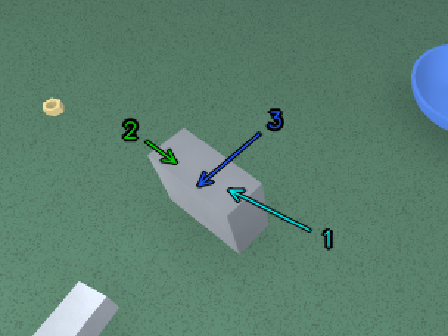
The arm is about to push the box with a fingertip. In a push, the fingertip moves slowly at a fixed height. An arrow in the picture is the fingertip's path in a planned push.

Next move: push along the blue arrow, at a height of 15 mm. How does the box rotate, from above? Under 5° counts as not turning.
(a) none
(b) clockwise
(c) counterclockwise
c
